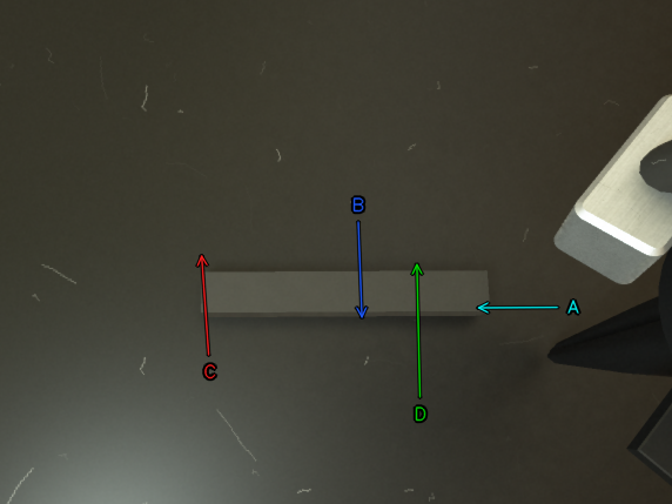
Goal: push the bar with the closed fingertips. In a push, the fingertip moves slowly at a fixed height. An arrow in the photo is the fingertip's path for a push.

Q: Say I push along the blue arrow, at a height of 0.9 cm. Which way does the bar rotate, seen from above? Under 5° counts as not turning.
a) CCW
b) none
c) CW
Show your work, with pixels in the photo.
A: The push goes from (358, 221) to (361, 316).
In the photo, it goes mostly down.
The center of mass is at (342, 294).
The push's line passes right of the center of mass.
Pushing down, right of the center of mass, turns it clockwise.
Answer: c
